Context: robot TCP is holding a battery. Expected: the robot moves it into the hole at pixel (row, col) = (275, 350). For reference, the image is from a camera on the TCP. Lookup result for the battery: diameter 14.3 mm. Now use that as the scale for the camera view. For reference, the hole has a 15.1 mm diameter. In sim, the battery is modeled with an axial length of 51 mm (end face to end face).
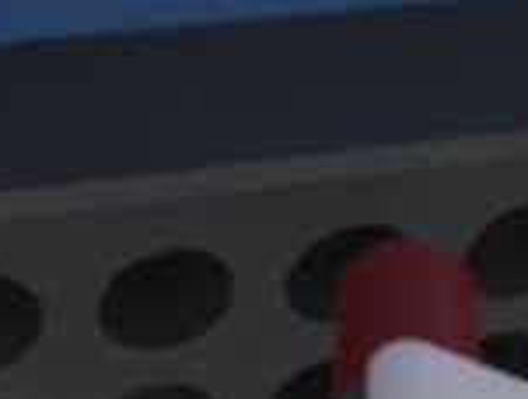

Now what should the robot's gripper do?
Swing the battery's back end 14 degrees right and 14 degrees to the far side, pivoting on its tip. Shift the battery 4.3 mm left and 6.8 mm to the far side. Then guide it straight in.

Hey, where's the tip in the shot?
(404, 293)

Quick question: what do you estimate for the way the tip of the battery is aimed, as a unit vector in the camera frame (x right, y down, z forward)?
[0.00, -0.68, 0.74]

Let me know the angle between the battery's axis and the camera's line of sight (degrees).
39

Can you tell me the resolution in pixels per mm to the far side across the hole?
6.0

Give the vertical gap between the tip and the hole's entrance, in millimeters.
11.2

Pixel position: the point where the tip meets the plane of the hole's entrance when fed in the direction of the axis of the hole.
(369, 220)

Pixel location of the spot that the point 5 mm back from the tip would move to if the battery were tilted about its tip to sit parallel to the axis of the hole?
(420, 328)

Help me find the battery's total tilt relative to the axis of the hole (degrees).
20
